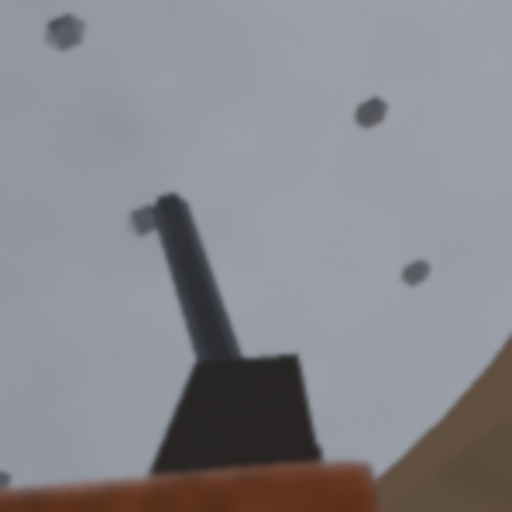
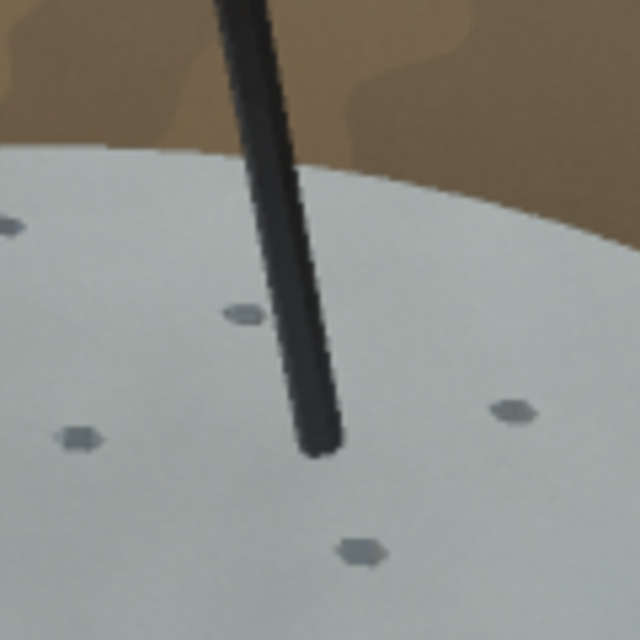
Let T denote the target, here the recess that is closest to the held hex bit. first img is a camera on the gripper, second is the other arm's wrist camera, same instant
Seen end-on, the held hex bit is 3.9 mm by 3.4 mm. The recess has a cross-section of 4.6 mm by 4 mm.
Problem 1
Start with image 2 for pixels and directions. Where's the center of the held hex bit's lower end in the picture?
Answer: (322, 448)
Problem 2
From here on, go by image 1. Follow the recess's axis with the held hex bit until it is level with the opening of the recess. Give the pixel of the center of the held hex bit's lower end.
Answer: (152, 172)
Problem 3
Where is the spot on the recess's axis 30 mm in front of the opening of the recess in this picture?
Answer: (237, 423)
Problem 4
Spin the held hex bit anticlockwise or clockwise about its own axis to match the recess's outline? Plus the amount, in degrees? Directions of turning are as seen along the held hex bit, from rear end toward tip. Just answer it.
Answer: 6° anticlockwise
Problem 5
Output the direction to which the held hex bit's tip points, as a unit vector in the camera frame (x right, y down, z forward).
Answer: [-0.20, -0.24, 0.95]
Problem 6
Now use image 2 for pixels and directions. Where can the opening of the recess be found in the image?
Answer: (360, 552)
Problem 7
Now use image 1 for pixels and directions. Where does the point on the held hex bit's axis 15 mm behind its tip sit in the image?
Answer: (193, 277)
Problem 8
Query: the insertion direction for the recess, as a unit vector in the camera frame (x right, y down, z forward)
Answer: [-0.35, -0.44, 0.83]
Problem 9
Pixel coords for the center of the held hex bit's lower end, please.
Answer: (169, 207)
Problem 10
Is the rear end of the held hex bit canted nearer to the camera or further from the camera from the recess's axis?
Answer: nearer
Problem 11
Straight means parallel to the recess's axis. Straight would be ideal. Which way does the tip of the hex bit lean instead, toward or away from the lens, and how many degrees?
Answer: Away from the lens, 16°
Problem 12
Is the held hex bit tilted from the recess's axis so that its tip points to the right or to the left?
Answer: right
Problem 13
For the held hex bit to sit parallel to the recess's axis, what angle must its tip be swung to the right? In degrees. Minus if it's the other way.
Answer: -4
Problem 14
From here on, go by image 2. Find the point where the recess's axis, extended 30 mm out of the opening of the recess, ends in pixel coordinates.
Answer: (410, 219)
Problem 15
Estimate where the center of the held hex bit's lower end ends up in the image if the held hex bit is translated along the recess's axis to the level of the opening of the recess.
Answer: (313, 511)
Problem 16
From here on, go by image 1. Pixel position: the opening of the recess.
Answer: (144, 220)
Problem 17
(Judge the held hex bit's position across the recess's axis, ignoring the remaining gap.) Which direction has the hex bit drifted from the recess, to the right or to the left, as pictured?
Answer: It has drifted to the right.
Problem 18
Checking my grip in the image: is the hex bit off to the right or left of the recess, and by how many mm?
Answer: Right, 3 mm
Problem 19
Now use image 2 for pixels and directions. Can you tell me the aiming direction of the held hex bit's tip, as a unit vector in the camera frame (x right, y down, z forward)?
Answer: [0.21, 0.84, 0.50]
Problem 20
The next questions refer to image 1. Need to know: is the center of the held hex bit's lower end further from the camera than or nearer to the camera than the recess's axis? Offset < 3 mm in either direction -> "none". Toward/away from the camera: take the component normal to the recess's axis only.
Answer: nearer
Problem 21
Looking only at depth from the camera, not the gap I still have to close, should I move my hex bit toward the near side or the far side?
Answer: Toward the far side.
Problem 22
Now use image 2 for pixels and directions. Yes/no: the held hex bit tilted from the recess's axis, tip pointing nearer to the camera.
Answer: yes
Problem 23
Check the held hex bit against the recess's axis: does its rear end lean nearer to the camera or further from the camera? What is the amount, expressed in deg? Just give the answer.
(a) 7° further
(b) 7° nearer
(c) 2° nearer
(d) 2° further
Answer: d
